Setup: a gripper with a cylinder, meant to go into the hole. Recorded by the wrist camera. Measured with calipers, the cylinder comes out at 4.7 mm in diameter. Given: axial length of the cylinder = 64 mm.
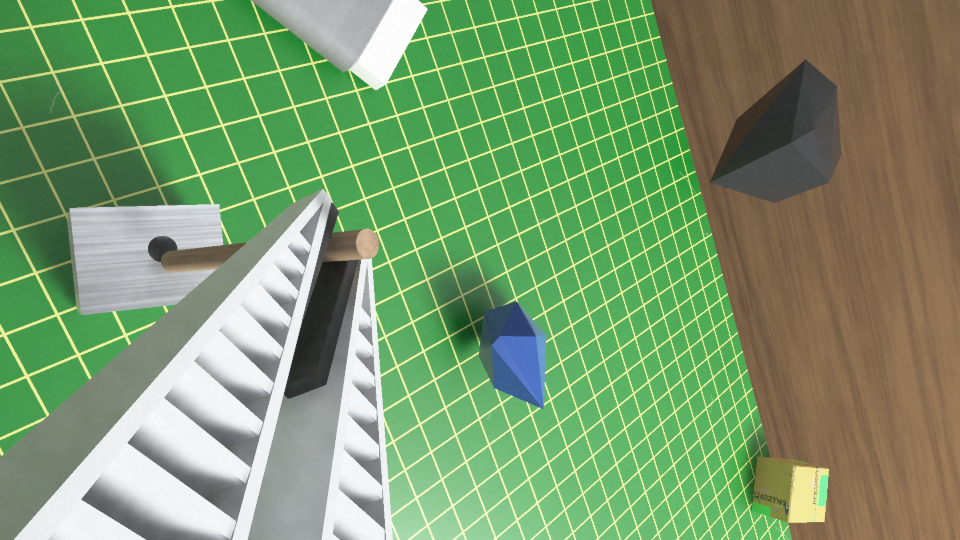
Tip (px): (171, 261)
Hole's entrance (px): (162, 249)
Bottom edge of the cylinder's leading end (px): (171, 272)
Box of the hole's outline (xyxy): [147, 235, 177, 262]
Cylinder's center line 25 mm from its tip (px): (233, 256)
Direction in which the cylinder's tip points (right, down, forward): [-0.79, 0.04, 0.61]
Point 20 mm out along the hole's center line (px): (177, 244)
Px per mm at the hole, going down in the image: 4.3
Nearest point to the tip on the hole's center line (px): (169, 247)
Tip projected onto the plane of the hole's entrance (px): (165, 262)

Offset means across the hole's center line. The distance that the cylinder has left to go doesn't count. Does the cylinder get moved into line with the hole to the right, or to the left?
left

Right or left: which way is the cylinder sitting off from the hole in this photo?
right

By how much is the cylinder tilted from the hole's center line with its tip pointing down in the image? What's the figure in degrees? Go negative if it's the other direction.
1.2

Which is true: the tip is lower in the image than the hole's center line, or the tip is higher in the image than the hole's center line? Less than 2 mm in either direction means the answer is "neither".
Lower

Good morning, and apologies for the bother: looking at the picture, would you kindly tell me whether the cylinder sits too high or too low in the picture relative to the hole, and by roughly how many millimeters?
Too low, by 3.2 mm
